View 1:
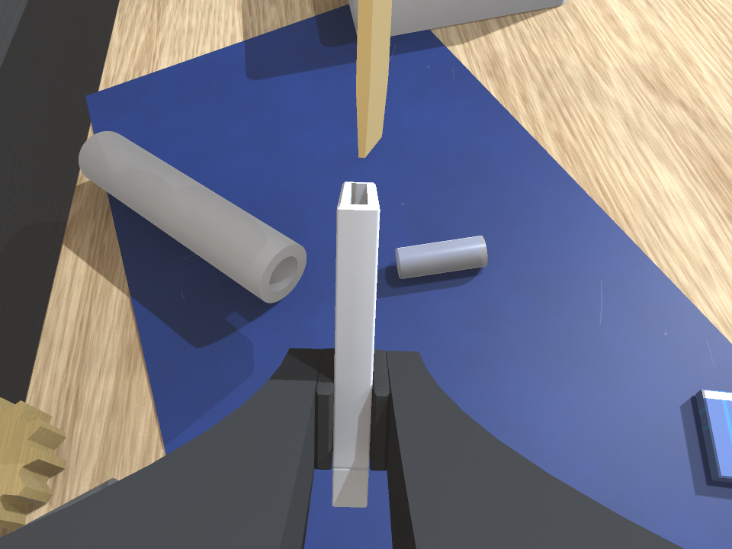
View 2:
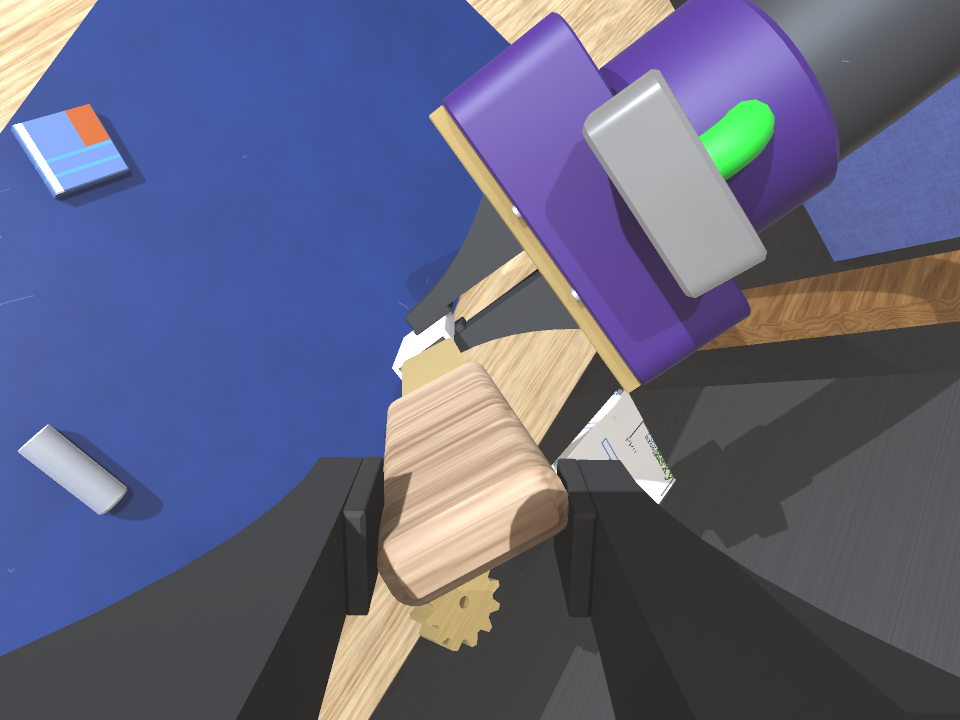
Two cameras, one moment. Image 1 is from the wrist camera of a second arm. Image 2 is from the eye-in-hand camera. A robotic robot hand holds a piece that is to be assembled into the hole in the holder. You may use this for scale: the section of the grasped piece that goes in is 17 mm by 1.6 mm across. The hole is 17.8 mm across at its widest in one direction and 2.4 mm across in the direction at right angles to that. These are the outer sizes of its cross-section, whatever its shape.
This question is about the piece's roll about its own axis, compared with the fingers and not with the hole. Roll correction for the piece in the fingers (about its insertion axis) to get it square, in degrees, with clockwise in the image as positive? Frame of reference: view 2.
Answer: 28°
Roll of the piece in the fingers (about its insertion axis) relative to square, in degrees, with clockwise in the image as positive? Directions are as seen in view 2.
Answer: -28°
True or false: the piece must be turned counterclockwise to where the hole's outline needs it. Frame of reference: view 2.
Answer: True
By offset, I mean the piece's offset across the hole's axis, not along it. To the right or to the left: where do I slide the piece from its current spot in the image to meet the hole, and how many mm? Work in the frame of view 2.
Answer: To the left, 1.7 mm
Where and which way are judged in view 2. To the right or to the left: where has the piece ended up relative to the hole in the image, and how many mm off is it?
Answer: To the right, 1.7 mm
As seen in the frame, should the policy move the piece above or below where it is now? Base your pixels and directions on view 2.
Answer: Below
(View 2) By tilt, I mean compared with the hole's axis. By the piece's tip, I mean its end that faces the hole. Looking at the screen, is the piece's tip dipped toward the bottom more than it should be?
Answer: Yes
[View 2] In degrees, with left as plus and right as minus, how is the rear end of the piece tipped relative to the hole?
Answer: -5°
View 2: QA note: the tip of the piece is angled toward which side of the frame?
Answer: Left
